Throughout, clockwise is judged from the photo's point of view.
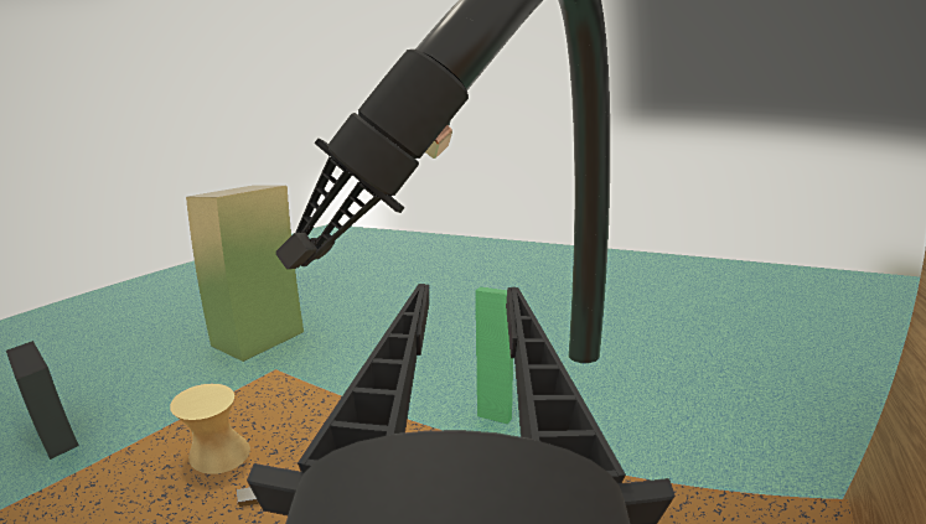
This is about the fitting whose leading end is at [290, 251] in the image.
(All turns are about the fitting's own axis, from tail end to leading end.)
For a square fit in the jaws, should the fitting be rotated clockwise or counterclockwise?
counterclockwise
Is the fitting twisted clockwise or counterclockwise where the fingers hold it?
clockwise
